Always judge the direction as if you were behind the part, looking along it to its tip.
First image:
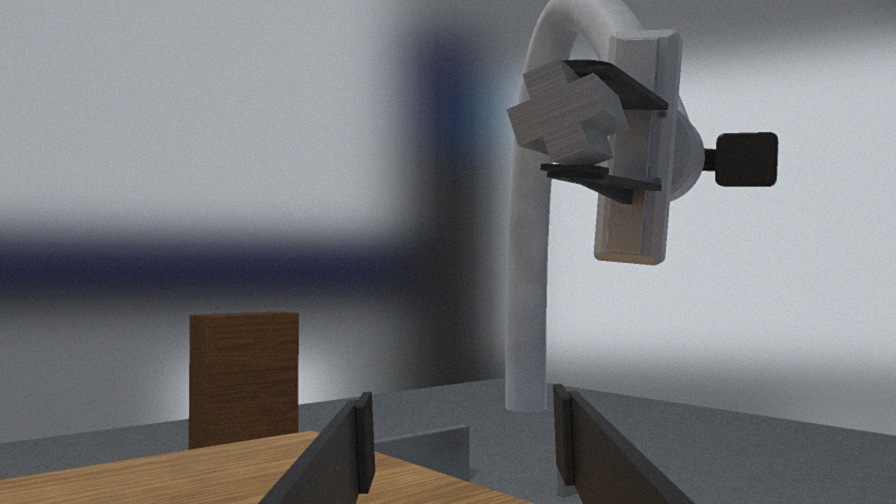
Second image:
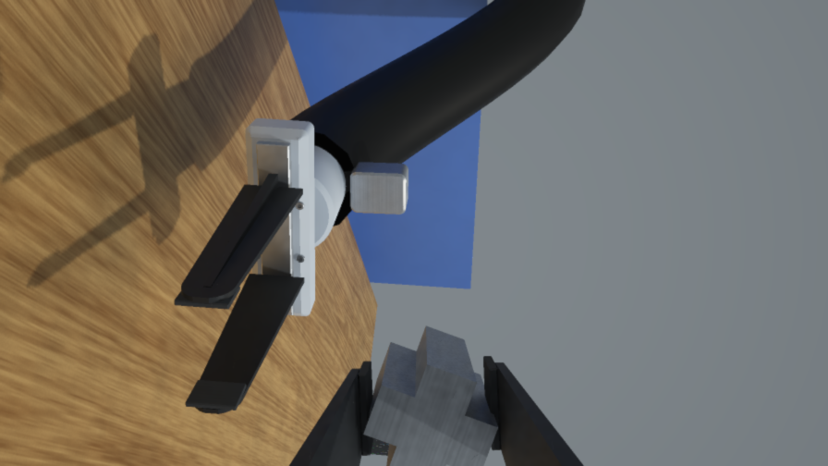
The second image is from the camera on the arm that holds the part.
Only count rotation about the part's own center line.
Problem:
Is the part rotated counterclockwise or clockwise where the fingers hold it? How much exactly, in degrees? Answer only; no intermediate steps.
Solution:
23° clockwise
